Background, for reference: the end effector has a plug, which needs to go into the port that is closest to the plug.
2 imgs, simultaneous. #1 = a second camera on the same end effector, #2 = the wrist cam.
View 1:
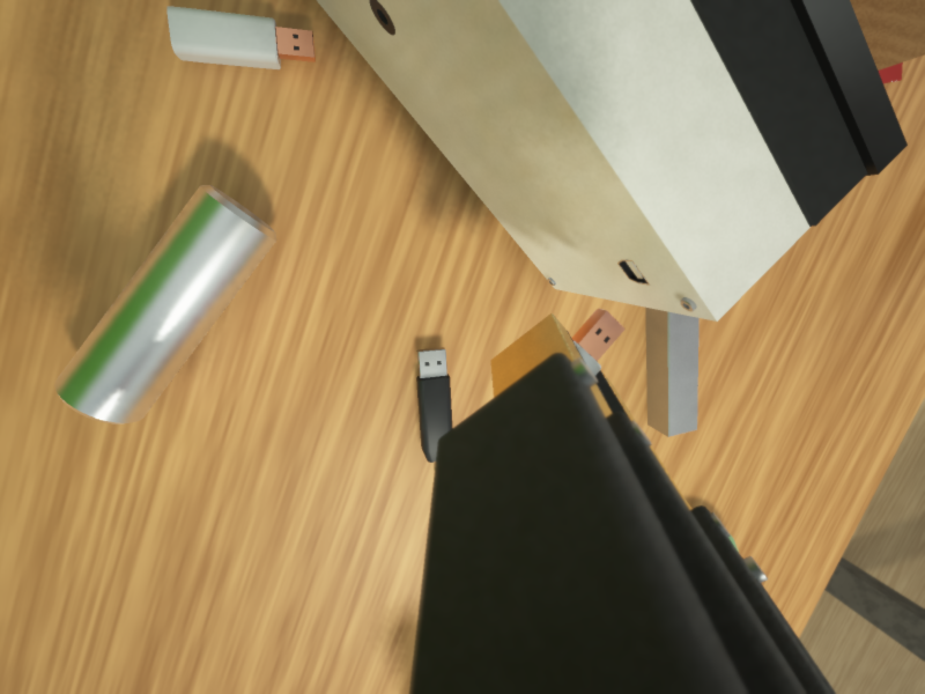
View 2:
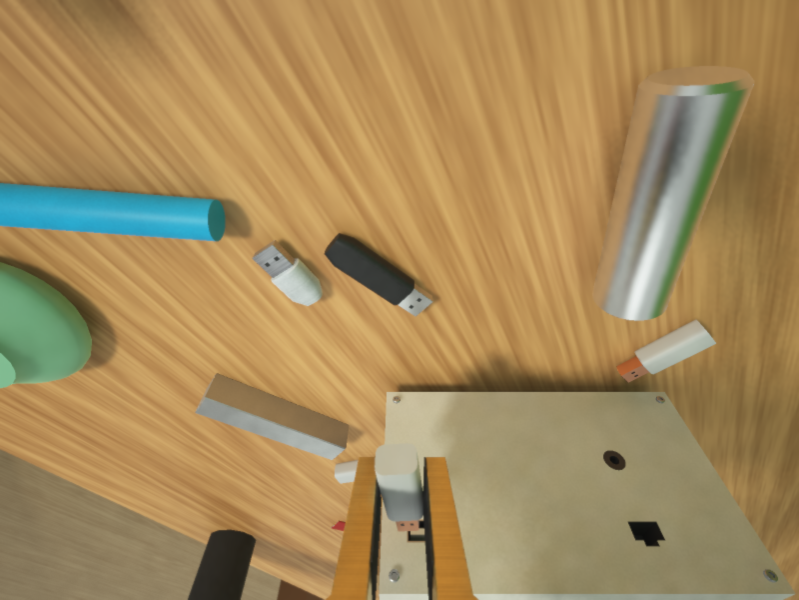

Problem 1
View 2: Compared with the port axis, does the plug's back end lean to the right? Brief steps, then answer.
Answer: Leading end at [408, 521]
30 mm back along its center line: [400, 480]
If it were straight, that would be at [409, 483]
The difference has a component of 9.2 px to the left
At about 2.99 px/mm, that's 9.2 / 2.99 = 3.1 mm
Its back end leans asin(3.1 / 30) = 6° that way, so its leading end points to the right
=> No
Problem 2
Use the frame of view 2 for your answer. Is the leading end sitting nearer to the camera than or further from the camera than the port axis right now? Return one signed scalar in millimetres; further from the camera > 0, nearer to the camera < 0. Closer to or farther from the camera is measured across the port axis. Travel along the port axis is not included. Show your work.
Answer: View 2: leading end at [408, 521], port at [418, 530]
View 1: leading end at [609, 317], port at [632, 271]
Let g be the gap along the axis, d the offset away from view 2's camera, and s the offset to the right in view 2
s ≈ -4.0 mm
In view 2 it looks 2.8 mm out along the axis: 0.35 g + 0.94 d + 0.03 s = 2.8
In view 1 it looks 12.6 mm out along the axis: 0.92 g + 0.32 d - 0.2 s = 12.6
Solving: g = 13.5 mm, d = -1.9 mm
=> -1.9
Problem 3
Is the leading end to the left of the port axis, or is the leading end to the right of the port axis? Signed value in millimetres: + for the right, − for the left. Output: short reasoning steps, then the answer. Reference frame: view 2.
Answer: Leading end at [408, 521], port at [418, 530]
Gap along the axis ≈ 13.5 mm
Pushed straight in, it lands at [408, 534]
Its miss has a component of 9.9 px to the left
Scale that way ≈ 2.46 px/mm
Offset = 9.9 / 2.46 = 4.0 mm
=> -4.0
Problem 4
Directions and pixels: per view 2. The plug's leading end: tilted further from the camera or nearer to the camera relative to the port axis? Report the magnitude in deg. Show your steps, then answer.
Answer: Leading end at [408, 521]
30 mm back along its center line: [400, 480]
If it were straight, that would be at [409, 483]
The difference has a component of 2.5 px further from the camera
At about 2.96 px/mm, that's 2.5 / 2.96 = 0.8 mm
Its back end leans asin(0.8 / 30) = 2° that way, so its leading end points nearer to the camera
=> Nearer, 2°
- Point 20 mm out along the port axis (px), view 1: [581, 322]
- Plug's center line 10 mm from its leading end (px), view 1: [585, 344]
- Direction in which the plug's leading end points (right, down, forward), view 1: [0.65, -0.76, -0.05]
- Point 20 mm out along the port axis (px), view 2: [419, 509]
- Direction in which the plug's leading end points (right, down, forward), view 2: [0.10, 0.79, 0.60]
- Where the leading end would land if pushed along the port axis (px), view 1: [643, 283]
